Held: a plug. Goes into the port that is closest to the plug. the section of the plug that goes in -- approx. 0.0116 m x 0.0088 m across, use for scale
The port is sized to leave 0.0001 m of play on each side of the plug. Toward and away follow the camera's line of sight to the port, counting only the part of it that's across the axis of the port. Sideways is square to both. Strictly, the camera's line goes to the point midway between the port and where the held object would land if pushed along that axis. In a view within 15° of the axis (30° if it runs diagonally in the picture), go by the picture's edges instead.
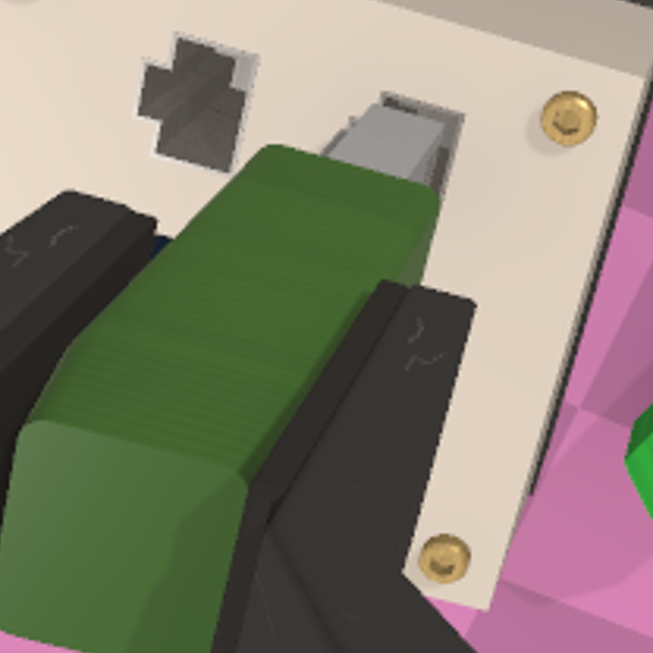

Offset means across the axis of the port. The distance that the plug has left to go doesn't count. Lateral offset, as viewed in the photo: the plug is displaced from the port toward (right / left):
Left
